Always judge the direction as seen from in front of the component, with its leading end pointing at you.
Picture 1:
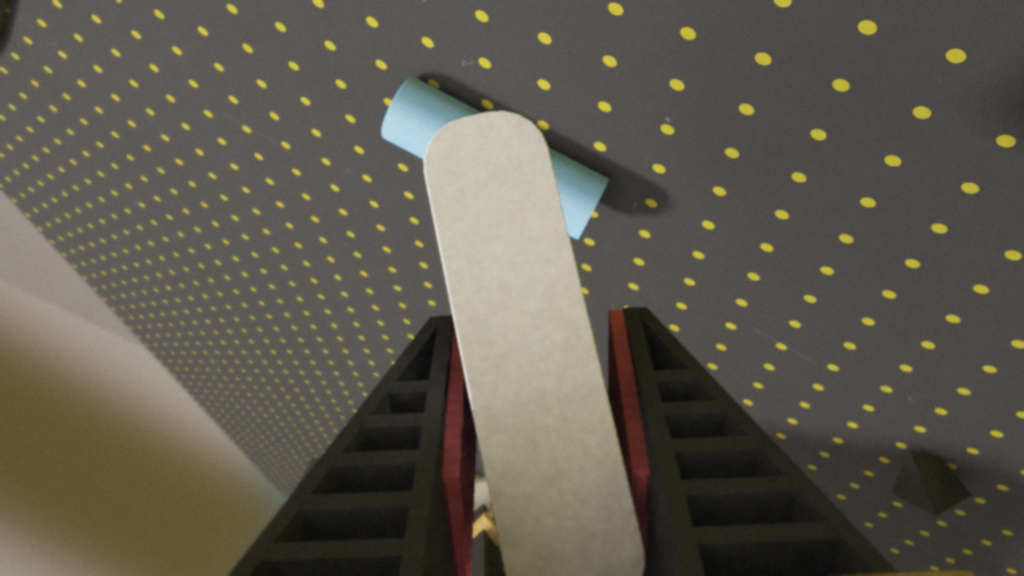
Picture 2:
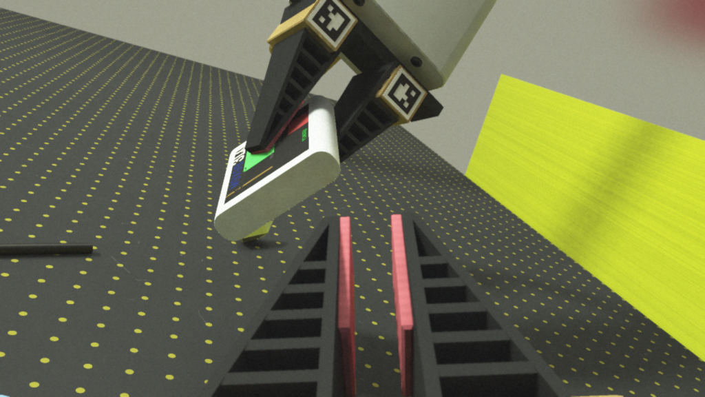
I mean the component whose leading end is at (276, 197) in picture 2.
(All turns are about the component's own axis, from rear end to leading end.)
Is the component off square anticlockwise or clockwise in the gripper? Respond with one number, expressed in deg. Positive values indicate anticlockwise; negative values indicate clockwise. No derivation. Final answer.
-10
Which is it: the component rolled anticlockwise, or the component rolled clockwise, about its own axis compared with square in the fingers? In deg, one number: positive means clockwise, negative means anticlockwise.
10
